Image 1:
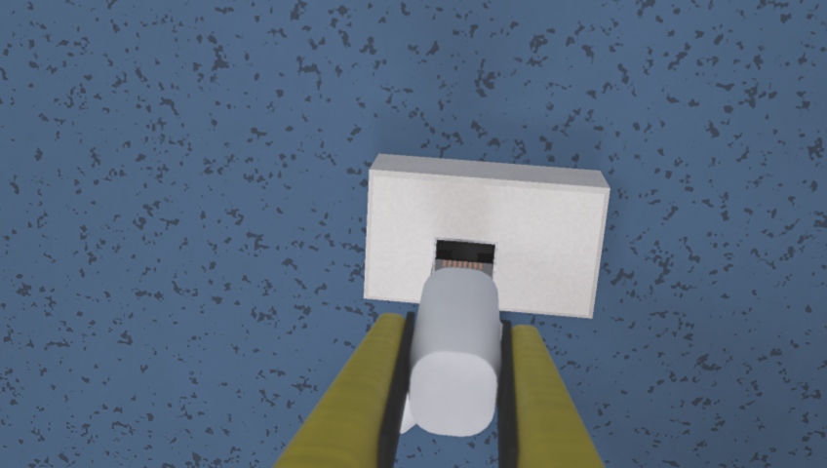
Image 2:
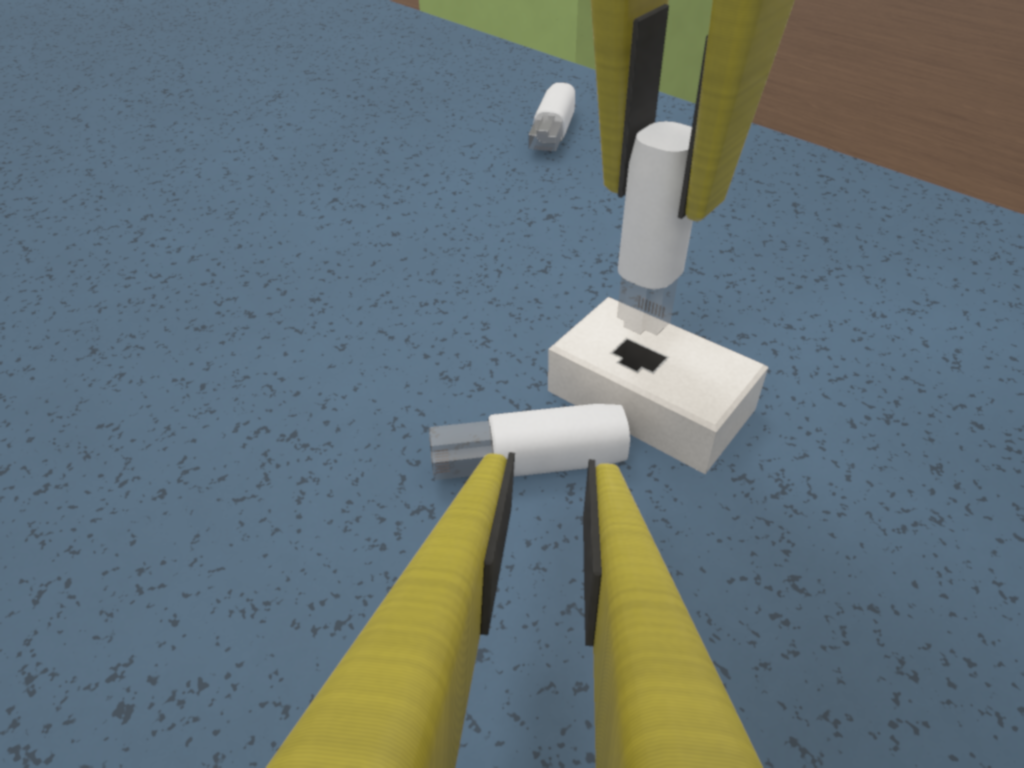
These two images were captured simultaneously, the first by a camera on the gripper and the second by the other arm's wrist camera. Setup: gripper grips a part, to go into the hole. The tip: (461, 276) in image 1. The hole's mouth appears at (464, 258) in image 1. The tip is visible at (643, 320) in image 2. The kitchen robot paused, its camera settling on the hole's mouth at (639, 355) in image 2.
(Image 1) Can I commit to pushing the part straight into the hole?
Yes. It's lined up and straight, so guide it straight in.
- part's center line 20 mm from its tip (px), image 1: (458, 316)
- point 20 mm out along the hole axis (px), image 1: (461, 293)
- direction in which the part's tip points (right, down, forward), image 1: [0.08, -0.29, 0.95]
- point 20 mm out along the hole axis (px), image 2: (648, 293)
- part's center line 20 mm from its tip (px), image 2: (653, 252)
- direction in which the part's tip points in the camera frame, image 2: [0.01, 0.73, 0.69]
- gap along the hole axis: 11.3 mm
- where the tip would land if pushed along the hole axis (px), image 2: (638, 354)
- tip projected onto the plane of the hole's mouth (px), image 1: (463, 257)
